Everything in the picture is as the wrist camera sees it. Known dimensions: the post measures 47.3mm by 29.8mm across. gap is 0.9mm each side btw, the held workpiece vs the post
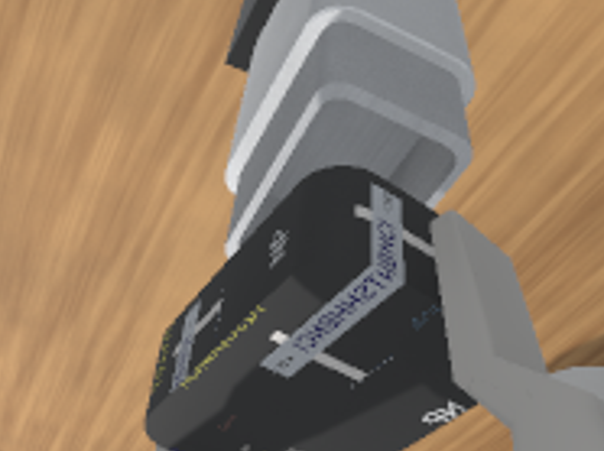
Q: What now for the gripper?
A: Turn the held workpiece 9° anticlockwise, as seen from its back end. Shift the held workpiece 2.2 mm to the right and 1.1 mm away from the viewer. Then push it straight on.
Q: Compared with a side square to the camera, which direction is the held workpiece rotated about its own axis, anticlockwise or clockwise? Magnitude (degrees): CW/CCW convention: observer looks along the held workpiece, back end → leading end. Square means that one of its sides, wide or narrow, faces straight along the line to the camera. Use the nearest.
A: Clockwise, 34°
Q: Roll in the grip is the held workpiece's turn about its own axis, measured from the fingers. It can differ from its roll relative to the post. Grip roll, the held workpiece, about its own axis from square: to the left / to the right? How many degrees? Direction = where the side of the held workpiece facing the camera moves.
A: Left, 8°
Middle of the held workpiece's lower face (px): (322, 311)
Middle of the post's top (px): (341, 205)
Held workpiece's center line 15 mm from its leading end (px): (318, 389)
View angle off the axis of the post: 40°
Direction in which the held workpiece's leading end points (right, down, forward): [0.04, -0.80, 0.60]
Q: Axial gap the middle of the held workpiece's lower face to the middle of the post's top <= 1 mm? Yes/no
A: No
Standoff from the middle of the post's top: 27.0 mm
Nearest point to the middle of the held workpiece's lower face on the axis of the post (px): (336, 316)
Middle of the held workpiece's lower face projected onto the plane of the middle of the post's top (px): (329, 200)
